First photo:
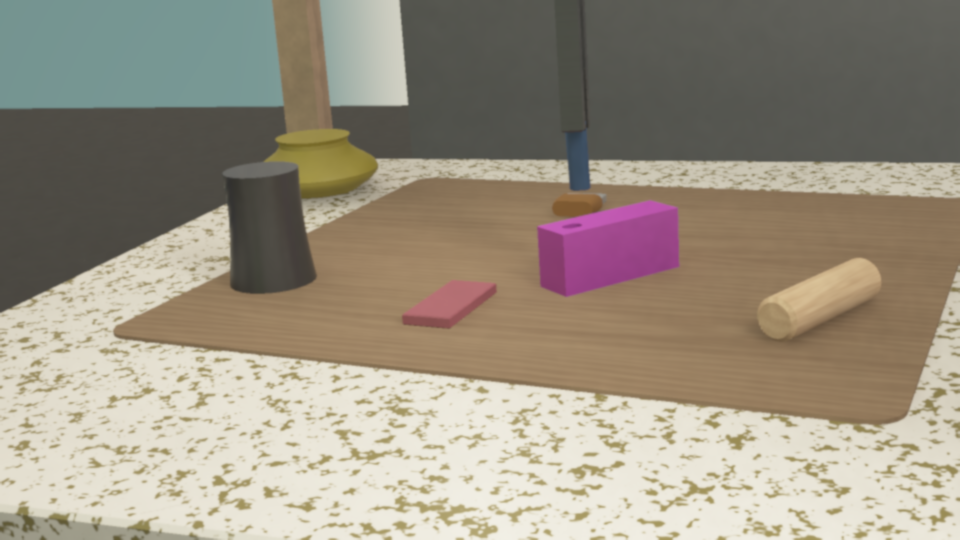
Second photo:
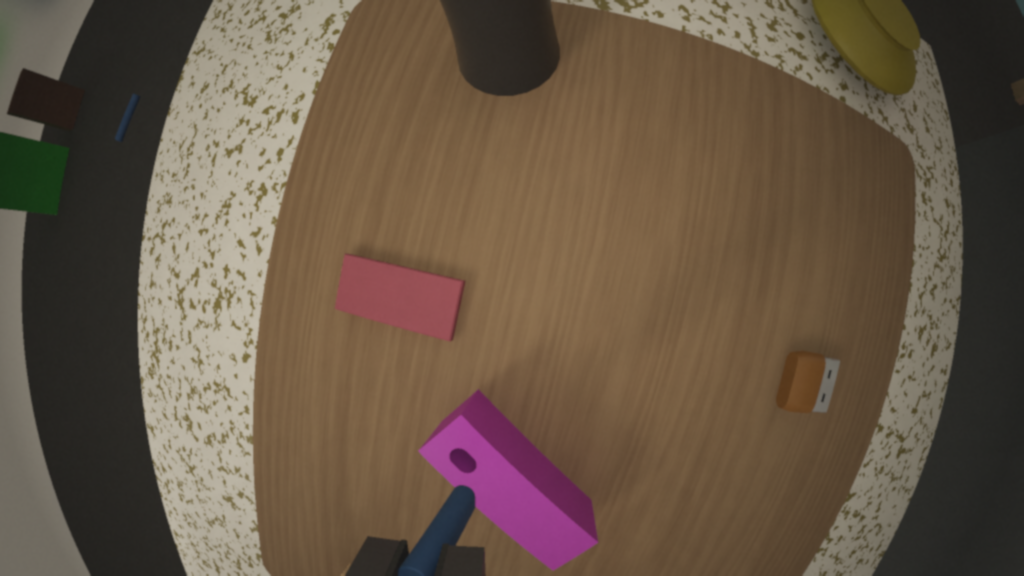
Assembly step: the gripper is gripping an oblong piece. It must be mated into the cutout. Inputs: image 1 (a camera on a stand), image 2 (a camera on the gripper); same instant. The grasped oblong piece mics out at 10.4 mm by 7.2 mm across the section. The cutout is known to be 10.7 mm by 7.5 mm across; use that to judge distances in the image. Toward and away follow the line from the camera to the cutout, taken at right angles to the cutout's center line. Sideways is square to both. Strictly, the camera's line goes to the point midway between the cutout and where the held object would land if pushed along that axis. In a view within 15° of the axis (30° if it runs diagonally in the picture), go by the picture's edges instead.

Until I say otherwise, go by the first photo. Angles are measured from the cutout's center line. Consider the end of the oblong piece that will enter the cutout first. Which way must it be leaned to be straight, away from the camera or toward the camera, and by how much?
Toward the camera, 4°

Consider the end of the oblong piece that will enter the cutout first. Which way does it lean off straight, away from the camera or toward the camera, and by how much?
Away from the camera, 4°

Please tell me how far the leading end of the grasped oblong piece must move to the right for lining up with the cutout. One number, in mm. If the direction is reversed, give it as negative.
-4.8

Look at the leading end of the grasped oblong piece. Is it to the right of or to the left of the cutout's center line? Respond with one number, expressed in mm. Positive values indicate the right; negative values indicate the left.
4.8

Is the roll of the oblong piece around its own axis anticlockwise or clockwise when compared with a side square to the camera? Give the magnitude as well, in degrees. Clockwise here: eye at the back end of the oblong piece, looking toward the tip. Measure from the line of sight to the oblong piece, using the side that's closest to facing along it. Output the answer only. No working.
clockwise, 8 degrees

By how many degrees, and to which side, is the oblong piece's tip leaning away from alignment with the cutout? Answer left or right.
2 degrees, right

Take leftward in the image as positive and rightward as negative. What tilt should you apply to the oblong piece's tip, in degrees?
2°

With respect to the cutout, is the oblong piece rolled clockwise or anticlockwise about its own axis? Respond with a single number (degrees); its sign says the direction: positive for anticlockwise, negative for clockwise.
-43

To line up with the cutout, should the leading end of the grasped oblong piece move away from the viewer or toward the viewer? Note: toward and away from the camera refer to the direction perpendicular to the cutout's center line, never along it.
toward

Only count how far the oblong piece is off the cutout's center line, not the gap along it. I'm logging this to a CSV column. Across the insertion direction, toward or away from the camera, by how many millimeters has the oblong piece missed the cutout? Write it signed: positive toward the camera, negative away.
-3.6
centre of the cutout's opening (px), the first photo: (572, 225)
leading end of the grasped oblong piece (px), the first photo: (580, 188)
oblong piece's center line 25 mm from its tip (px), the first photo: (576, 139)
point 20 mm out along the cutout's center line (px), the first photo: (570, 186)
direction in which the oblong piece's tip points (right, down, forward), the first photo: [0.10, 0.93, 0.35]
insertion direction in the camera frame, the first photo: [0.07, 0.95, 0.29]
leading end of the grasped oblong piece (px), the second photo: (464, 498)
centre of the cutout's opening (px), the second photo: (462, 460)
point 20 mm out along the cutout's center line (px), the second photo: (448, 489)
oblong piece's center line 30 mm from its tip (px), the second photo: (429, 556)
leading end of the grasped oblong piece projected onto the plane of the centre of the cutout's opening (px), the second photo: (475, 472)
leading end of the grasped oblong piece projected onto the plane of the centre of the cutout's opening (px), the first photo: (581, 223)
